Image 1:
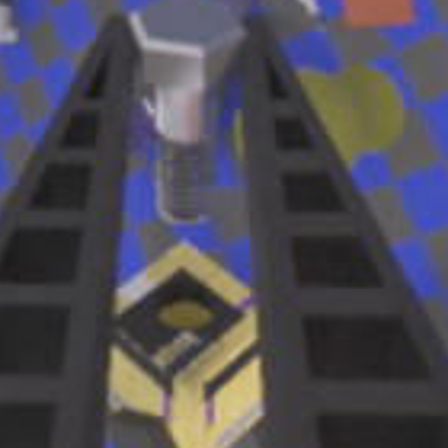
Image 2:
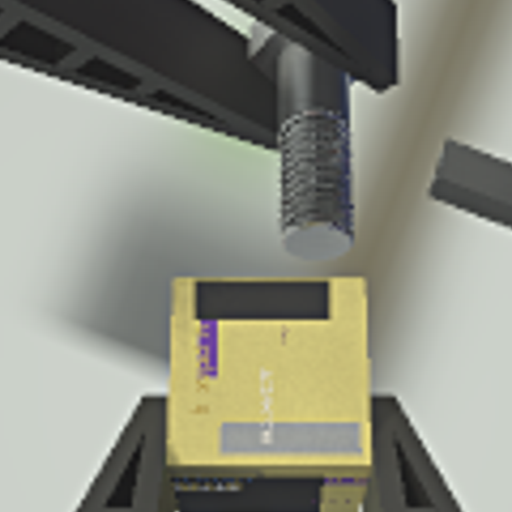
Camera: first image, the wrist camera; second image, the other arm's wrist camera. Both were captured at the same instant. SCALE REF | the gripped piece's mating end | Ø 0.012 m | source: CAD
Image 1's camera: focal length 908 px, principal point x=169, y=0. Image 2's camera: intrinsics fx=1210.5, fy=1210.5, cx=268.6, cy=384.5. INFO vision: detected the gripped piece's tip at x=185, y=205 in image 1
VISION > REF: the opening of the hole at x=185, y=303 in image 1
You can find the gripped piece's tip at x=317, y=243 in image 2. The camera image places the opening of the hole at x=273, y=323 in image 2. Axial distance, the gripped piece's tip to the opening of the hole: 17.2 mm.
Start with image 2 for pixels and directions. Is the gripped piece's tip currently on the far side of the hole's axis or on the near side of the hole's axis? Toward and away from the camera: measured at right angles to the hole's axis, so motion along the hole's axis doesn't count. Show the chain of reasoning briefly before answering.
Image 2: tip at x=317, y=243, hole at x=273, y=323
Image 1: tip at x=185, y=205, hole at x=185, y=303
Let g be the gap along the axis, d the offset away from image 2's camera, and s the offset to the right in image 2
s ≈ 6.8 mm
In image 2 it looks 12.5 mm out along the axis: 0.9 g - 0.43 d + 0.01 s = 12.5
In image 1 it looks 18.8 mm out along the axis: 0.66 g + 0.54 d + 0.52 s = 18.8
Solving: g = 17.2 mm, d = 7.2 mm
So: far side

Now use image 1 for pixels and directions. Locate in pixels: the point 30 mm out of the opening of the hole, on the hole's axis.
x=186, y=190

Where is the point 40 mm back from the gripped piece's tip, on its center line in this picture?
x=186, y=37

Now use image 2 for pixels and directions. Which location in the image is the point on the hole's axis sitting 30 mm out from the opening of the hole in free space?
x=273, y=150

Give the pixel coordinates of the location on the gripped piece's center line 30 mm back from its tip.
x=314, y=86

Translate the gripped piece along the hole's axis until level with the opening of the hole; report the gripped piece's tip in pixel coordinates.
x=319, y=342

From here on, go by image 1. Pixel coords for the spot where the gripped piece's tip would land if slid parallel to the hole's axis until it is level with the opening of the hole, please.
x=185, y=266
